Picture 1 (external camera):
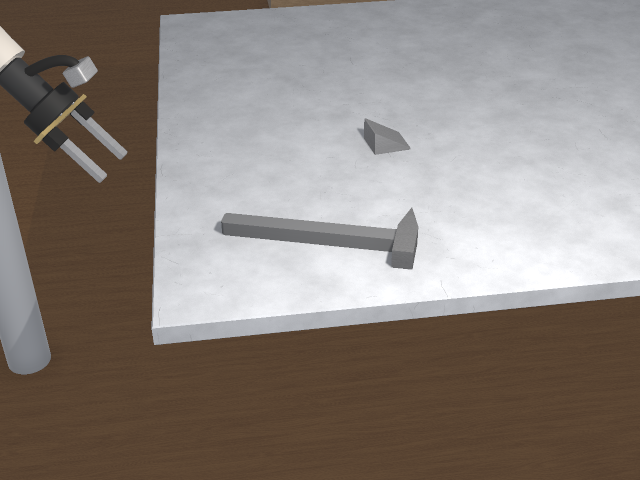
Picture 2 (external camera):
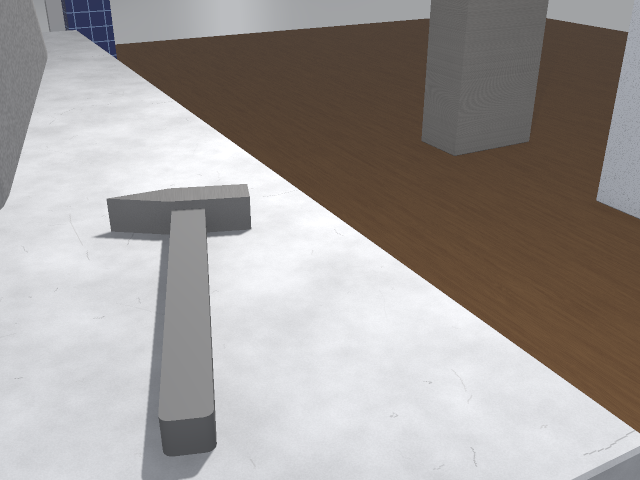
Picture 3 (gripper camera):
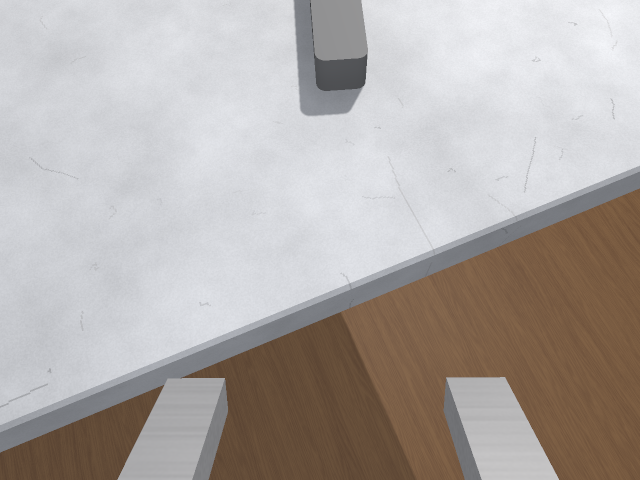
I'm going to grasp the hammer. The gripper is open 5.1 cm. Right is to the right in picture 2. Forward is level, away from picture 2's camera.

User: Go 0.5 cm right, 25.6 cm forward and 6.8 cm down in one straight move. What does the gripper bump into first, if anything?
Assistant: The hammer
